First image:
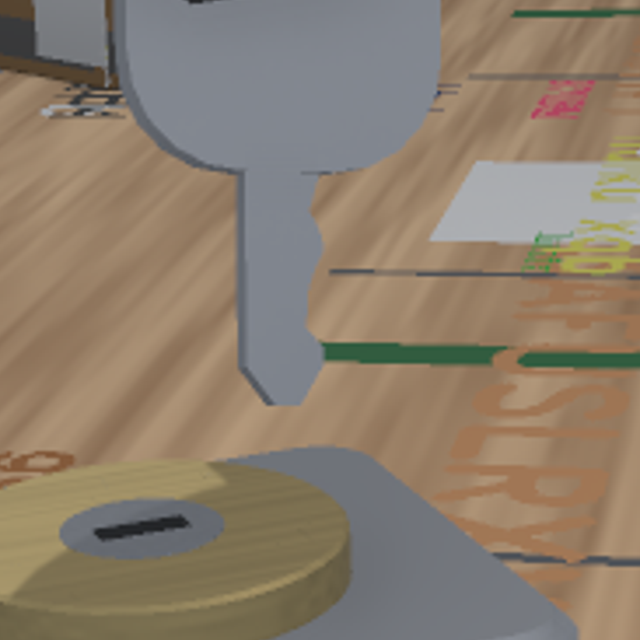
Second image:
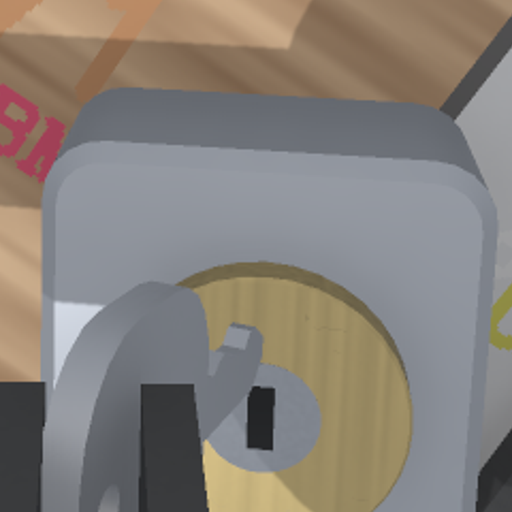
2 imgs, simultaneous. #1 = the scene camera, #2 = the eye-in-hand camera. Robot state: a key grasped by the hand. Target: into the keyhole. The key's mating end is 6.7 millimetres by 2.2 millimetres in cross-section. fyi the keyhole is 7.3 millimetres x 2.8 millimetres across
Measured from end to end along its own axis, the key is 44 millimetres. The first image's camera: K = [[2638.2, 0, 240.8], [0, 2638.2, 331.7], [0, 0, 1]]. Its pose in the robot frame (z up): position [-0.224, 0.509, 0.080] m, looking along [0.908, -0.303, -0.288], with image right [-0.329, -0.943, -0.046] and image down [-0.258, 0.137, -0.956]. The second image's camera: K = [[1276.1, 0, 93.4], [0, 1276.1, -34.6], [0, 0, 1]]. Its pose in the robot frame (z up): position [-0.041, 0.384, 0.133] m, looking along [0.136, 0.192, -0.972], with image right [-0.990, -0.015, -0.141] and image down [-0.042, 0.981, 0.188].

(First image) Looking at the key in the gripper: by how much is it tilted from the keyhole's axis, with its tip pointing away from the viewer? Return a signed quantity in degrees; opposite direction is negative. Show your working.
If it were straight, the key would be seen about 72° from end-on
It's seen about 90° from end-on
Its back end leans 90 - 72 = 18° away from the viewer, so its tip points toward the viewer
Answer: -18
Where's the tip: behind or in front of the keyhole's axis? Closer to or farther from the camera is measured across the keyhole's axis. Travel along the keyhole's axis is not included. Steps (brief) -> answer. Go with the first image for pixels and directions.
The first image: tip at [283, 405], keyhole at [141, 528]
The second image: tip at [251, 344], keyhole at [260, 418]
Let g be the gap along the axis, d the offset away from the first image's camera, and s the offset to the right in the first image
s ≈ 11.4 mm
In the first image it looks 8.7 mm out along the axis: 0.93 g + 0.36 d - 0.01 s = 8.7
In the second image it looks -1.0 mm across the axis (right is positive): -0.95 d + 0.32 s = -1.0
Solving: g = 7.6 mm, d = 4.9 mm
Answer: behind
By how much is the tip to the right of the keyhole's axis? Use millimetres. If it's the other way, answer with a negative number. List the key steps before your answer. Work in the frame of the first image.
Tip at [283, 405], keyhole at [141, 528]
Gap along the axis ≈ 7.6 mm
Pushed straight in, it lands at [287, 497]
Its miss has a component of 147.0 px to the right
Scale that way ≈ 12.92 px/mm
Offset = 147.0 / 12.92 = 11.4 mm
Answer: 11.4
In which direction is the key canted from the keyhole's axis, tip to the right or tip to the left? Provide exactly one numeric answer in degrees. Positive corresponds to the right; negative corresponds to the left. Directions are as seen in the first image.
-2
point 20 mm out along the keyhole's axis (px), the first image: [126, 276]
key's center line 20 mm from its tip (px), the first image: [280, 148]
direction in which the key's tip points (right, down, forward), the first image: [0.01, 1.00, -0.03]
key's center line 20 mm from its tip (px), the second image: [180, 415]
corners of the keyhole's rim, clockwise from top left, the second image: [248, 385], [275, 387], [272, 450], [245, 448]
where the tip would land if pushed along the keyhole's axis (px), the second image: [253, 309]
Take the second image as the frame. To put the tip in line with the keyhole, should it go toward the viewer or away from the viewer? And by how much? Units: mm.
12.3 mm away
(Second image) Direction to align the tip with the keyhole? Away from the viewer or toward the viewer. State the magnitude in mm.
12.3 mm away
